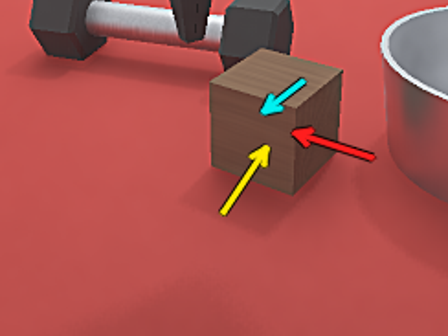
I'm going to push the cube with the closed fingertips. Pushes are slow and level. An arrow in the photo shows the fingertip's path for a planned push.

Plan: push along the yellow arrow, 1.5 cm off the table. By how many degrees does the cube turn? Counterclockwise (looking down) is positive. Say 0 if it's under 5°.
0
